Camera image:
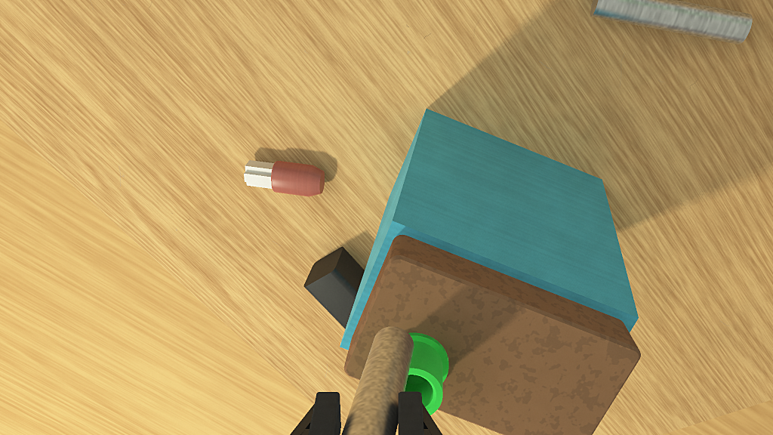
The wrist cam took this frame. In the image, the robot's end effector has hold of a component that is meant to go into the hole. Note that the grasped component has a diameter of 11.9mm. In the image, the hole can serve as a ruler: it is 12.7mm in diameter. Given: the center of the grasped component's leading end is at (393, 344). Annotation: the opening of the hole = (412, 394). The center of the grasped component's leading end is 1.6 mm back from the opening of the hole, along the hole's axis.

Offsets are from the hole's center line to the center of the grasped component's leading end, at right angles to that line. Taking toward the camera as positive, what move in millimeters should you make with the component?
-17 mm
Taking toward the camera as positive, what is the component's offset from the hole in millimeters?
17 mm
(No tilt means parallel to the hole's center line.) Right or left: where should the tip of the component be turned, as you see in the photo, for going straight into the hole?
left
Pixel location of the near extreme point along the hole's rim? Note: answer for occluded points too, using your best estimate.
(414, 376)
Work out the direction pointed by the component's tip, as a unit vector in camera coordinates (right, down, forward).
[0.15, -0.31, 0.94]
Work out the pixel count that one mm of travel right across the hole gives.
3.3
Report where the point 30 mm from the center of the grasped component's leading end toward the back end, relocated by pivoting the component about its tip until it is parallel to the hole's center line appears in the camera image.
(384, 408)
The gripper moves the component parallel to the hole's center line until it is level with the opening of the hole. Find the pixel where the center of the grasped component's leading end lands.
(394, 341)
